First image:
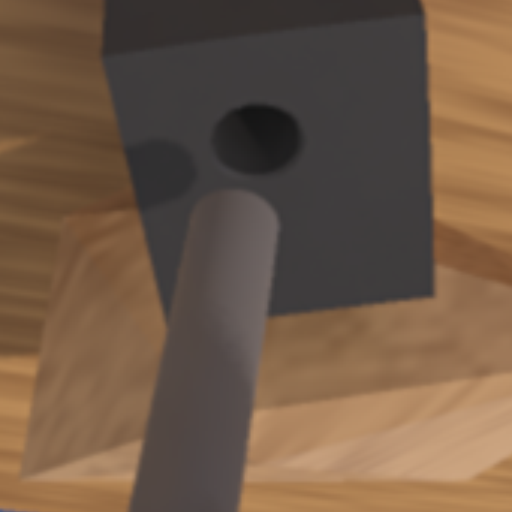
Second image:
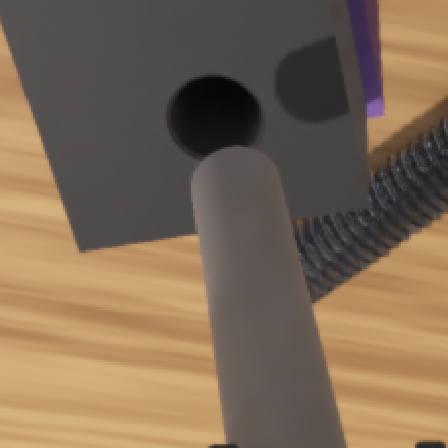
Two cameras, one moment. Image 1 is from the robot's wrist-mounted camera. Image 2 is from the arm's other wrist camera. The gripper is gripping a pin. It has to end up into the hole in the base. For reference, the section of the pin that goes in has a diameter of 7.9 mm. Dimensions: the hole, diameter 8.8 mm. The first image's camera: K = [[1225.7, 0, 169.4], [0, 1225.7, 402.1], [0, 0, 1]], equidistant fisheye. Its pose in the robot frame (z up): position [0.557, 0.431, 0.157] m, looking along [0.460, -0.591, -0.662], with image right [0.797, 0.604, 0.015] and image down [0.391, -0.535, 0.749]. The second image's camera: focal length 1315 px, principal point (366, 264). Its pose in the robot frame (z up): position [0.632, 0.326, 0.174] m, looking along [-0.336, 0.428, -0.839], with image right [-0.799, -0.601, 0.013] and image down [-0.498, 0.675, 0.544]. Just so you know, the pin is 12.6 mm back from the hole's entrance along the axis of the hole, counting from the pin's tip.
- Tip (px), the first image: (234, 223)
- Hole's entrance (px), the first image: (256, 142)
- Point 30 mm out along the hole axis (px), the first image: (280, 365)
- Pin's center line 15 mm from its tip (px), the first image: (214, 340)
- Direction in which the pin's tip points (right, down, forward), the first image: [0.15, -0.74, 0.66]
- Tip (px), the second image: (235, 185)
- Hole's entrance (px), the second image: (215, 119)
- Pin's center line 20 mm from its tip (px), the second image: (260, 313)
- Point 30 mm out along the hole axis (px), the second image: (183, 294)
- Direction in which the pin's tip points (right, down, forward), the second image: [-0.18, -0.54, 0.82]
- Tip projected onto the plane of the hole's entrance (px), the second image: (245, 121)
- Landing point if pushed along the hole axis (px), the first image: (227, 141)
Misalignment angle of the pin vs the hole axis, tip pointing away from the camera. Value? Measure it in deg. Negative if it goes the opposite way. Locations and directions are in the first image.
1
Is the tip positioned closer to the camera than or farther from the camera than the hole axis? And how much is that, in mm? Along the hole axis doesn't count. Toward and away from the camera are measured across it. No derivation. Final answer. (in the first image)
0.5 mm closer
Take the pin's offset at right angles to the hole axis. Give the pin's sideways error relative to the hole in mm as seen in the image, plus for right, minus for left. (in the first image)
-2.8 mm
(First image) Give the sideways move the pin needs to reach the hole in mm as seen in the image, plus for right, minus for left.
+2.8 mm
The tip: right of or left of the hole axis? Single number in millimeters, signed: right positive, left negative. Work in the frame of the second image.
2.8
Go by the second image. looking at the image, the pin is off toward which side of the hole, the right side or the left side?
the right side
